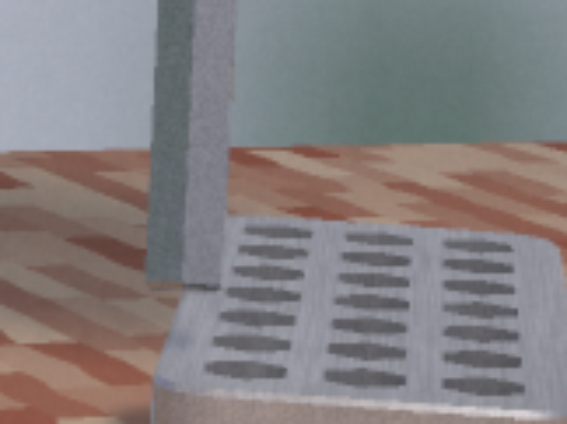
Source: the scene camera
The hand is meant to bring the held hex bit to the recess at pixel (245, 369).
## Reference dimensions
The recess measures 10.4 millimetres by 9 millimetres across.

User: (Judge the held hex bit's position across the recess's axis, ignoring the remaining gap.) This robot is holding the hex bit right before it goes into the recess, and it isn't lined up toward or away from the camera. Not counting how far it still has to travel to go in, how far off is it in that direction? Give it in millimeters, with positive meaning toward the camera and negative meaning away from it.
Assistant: -7 mm
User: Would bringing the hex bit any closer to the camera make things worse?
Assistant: No
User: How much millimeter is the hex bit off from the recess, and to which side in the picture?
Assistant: 7 mm to the left
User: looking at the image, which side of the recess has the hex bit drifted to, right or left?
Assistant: left
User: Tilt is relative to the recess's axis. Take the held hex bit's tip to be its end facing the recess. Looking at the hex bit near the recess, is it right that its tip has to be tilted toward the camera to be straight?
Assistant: No
